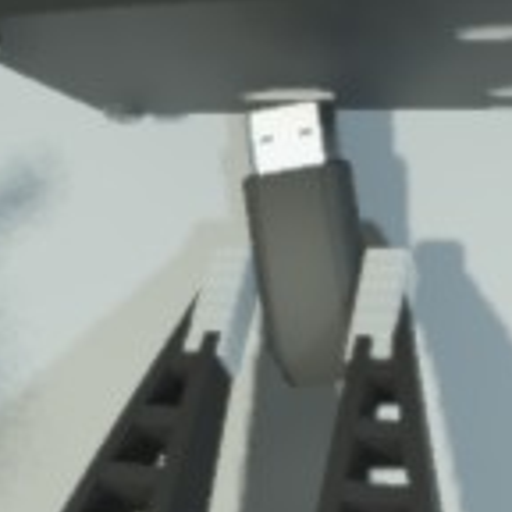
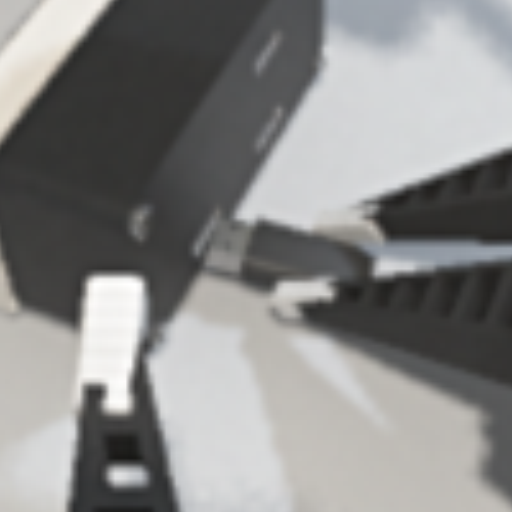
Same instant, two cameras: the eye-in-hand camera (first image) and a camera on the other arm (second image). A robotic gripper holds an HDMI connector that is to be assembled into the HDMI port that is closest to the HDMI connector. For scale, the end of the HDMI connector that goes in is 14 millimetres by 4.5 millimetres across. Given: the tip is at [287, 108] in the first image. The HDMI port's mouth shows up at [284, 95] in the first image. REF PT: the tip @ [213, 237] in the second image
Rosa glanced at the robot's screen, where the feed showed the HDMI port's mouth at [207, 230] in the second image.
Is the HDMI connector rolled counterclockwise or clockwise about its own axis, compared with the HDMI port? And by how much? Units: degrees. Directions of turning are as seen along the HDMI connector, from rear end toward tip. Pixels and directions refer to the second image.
Counterclockwise, 1°

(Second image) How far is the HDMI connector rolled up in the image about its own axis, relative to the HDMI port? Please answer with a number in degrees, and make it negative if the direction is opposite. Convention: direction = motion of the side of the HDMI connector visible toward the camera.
-1

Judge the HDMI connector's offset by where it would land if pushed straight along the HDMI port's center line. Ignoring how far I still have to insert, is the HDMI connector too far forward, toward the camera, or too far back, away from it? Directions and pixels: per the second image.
It's too far back.

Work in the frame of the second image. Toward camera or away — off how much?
1.6 mm away from the camera.

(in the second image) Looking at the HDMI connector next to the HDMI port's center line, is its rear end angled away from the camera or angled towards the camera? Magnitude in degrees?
Away, 12°

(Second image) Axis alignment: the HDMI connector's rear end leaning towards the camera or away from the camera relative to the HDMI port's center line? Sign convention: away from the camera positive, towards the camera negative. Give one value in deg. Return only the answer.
12
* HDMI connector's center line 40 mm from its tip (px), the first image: [329, 376]
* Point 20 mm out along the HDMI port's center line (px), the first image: [276, 231]
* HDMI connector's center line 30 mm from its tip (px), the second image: [330, 270]
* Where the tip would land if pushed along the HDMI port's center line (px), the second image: [207, 235]
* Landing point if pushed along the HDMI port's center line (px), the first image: [288, 98]
